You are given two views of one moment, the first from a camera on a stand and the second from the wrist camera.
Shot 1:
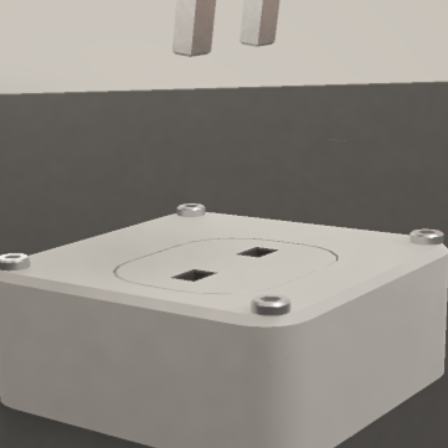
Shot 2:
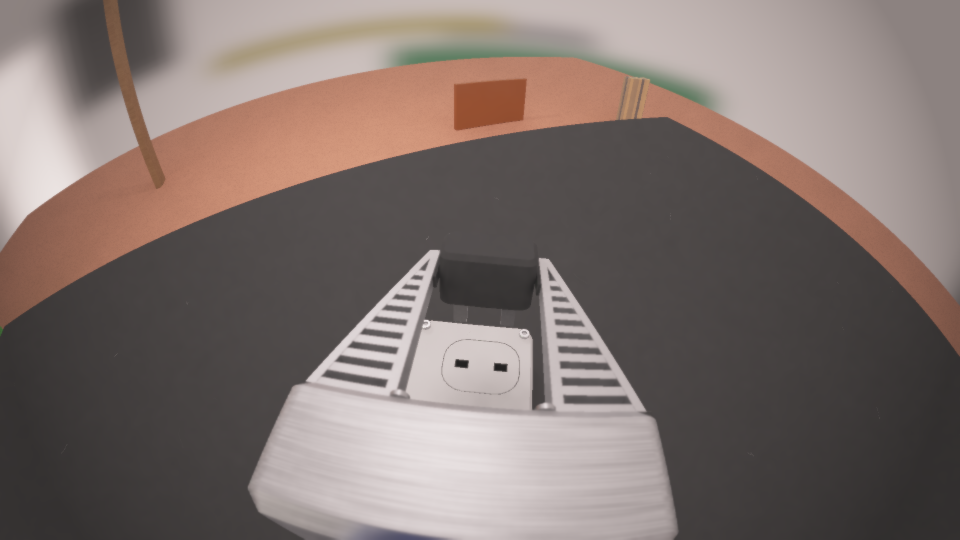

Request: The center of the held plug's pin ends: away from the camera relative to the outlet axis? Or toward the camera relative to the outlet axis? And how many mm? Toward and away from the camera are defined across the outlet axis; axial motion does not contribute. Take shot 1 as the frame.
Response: away, 0.1 mm
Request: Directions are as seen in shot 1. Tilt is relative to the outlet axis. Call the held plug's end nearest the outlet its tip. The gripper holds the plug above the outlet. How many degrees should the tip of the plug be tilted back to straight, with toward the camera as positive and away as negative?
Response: +5°
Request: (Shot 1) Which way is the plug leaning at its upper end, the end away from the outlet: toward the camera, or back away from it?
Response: Toward the camera
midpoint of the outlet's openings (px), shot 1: [226, 263]
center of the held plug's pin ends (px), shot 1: [225, 49]
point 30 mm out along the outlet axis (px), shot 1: [225, 106]
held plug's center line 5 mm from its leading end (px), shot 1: [228, 21]
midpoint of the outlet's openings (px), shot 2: [481, 365]
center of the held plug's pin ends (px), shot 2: [483, 321]
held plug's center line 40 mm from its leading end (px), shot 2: [489, 249]
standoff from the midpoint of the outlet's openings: 40.3 mm
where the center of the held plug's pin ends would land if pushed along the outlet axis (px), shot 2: [480, 365]
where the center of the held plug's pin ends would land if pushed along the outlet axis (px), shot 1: [227, 263]
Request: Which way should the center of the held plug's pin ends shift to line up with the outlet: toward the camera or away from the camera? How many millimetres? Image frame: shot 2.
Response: 0.0 mm
